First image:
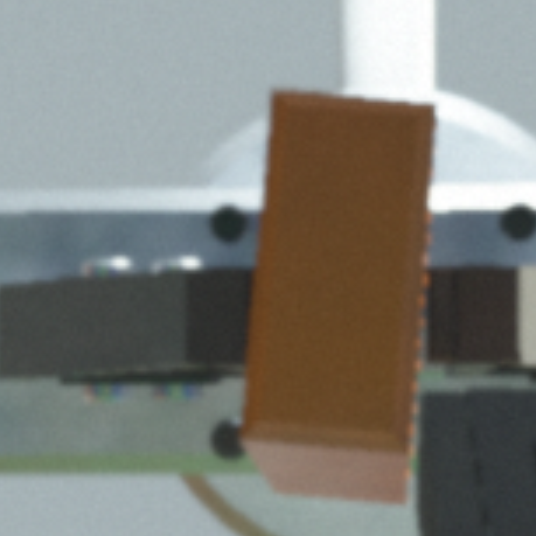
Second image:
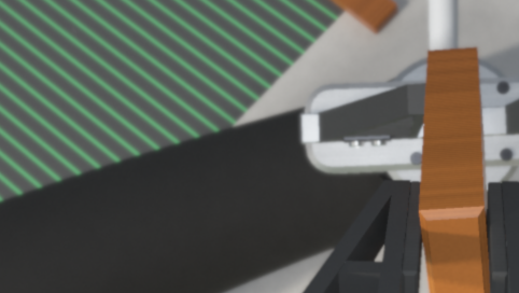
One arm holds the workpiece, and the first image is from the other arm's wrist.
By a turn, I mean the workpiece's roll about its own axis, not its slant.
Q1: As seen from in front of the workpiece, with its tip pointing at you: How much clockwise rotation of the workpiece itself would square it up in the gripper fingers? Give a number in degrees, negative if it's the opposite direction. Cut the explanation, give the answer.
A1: -5
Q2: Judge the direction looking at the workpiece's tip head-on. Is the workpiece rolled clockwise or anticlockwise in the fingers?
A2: clockwise
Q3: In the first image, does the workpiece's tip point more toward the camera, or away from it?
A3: toward
